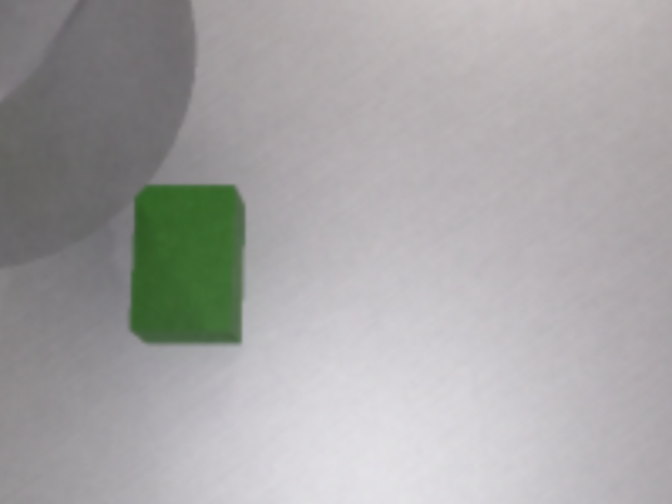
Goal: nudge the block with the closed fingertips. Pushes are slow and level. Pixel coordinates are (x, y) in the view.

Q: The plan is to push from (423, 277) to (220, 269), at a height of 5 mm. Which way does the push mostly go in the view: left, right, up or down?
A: left

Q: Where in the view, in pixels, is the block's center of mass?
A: (189, 265)

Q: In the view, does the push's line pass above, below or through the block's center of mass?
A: Through it

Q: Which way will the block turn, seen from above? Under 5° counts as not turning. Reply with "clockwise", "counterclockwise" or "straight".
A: straight
